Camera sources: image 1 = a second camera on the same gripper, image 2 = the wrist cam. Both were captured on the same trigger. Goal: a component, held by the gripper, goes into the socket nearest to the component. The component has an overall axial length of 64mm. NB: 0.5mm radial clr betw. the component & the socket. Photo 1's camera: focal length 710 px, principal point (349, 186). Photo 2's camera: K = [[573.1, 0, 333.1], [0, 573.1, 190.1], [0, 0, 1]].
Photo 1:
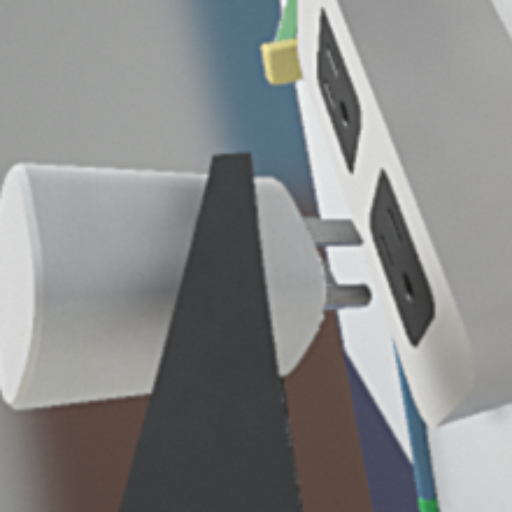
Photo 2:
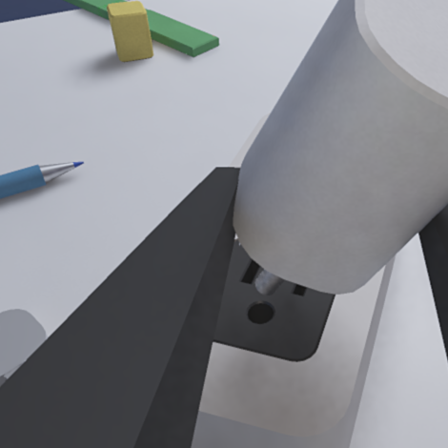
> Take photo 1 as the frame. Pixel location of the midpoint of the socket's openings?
(398, 260)

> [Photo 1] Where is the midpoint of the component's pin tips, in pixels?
(354, 272)

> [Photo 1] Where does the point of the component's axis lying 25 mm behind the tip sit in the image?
(243, 276)

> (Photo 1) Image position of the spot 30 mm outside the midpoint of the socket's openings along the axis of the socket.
(254, 298)

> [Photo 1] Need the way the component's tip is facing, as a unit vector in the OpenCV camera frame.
[0.81, 0.05, 0.58]

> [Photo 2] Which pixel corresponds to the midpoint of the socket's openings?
(269, 292)

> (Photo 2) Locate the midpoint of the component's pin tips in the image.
(267, 264)

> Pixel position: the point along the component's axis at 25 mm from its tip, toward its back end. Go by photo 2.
(321, 195)

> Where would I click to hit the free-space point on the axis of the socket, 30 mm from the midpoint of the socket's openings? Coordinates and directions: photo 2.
(264, 192)

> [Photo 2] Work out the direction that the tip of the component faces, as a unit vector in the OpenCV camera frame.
[-0.49, 0.61, 0.63]

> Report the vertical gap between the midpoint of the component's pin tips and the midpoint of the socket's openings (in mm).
9

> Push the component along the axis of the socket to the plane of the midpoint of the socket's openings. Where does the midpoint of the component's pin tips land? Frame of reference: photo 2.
(268, 292)

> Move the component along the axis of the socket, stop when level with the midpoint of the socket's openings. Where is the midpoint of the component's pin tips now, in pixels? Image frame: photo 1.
(397, 261)

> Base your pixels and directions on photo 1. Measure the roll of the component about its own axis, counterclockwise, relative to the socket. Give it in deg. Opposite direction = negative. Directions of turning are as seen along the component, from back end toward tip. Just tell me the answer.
15.2

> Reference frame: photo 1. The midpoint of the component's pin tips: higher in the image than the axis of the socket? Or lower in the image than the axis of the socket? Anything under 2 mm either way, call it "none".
none

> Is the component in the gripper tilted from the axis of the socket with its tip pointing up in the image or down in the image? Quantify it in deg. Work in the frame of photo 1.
10.3 degrees down

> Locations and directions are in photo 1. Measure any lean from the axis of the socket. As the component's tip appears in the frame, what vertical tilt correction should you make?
Tip tilted up

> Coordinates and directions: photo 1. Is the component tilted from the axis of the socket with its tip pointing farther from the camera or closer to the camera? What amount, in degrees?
25.6 degrees farther

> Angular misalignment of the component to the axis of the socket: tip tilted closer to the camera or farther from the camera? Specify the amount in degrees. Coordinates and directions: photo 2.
9.4 degrees farther
